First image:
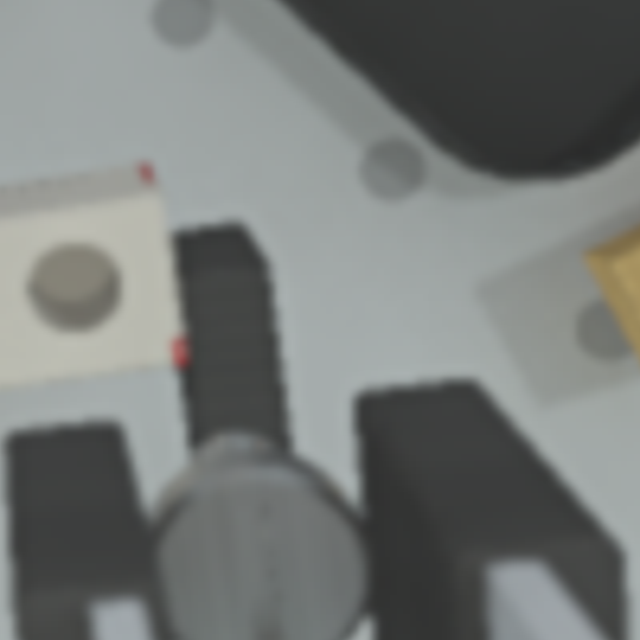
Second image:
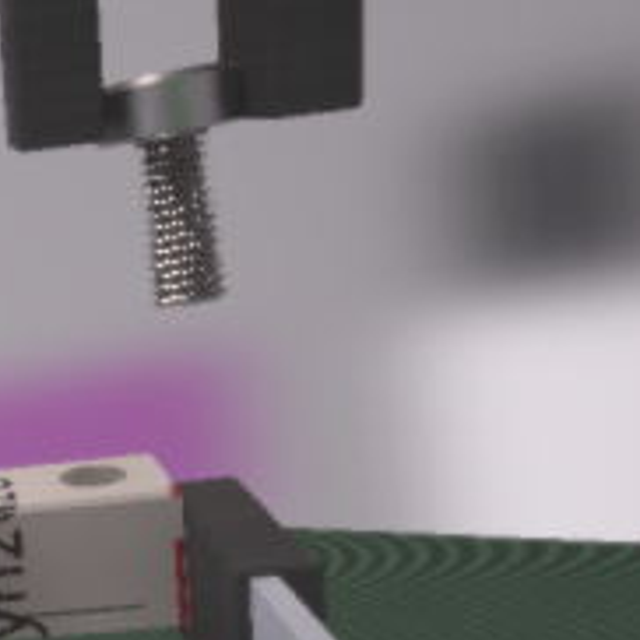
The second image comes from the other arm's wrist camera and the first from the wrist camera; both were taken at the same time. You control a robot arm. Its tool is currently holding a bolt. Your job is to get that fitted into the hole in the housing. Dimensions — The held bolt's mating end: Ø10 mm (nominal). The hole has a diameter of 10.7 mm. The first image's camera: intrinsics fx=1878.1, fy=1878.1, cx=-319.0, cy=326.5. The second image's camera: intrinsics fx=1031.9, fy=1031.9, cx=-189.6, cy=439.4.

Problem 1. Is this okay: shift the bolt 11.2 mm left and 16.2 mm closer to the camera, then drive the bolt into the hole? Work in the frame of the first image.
Not yet. Swing the bolt's rear end 2 degrees right and 4 degrees farther from the camera, pivoting on its tip. Then make that move, and guide it straight in.
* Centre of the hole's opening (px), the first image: [74, 288]
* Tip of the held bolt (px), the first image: [236, 479]
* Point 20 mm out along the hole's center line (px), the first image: [81, 333]
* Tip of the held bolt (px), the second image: [189, 300]
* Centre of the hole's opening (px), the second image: [92, 475]
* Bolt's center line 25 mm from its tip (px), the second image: [167, 112]
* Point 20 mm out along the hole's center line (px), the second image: [82, 352]
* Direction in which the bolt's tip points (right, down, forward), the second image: [0.18, 0.96, 0.19]
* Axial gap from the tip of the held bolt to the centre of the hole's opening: 28.4 mm
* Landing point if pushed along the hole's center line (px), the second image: [200, 497]
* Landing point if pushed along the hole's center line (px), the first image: [207, 396]
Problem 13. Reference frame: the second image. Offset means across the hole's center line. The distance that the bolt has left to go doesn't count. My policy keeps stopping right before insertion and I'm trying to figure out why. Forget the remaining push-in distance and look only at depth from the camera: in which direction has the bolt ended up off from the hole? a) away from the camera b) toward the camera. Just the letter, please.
b
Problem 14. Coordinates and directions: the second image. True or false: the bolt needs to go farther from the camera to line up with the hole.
True
